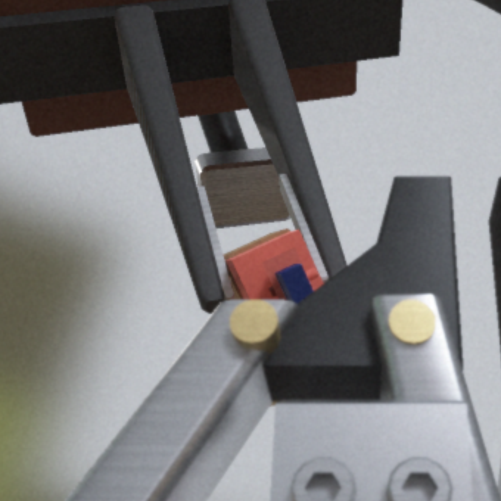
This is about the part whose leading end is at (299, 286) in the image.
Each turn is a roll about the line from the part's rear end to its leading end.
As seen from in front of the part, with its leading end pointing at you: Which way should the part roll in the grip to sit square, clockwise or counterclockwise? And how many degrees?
Clockwise, 15°
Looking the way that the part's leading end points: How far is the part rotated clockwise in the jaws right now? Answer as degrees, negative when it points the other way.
15
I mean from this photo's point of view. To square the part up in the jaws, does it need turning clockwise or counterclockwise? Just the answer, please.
Clockwise
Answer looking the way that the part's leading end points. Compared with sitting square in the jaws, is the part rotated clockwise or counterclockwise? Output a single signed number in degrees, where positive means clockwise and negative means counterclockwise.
15
